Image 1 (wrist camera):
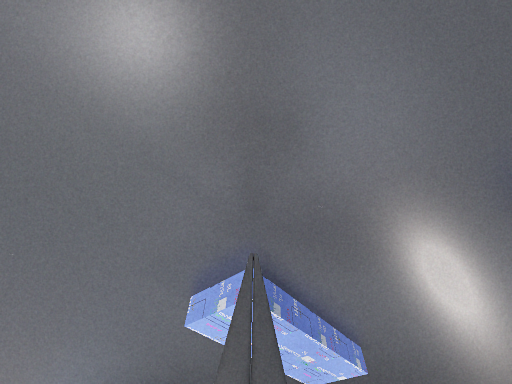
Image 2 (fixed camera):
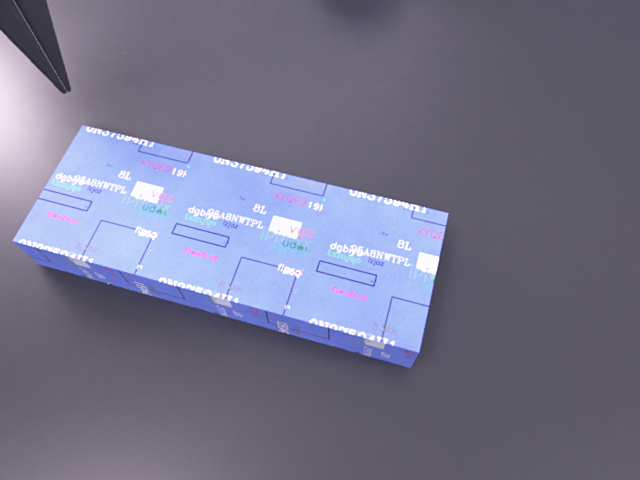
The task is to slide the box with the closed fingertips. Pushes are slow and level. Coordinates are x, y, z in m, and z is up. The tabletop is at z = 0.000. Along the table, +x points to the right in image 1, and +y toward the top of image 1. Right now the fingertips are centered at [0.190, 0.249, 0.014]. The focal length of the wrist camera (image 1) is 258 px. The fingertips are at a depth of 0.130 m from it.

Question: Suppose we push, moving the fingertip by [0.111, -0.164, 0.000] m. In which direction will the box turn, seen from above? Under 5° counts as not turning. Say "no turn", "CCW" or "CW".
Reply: no turn
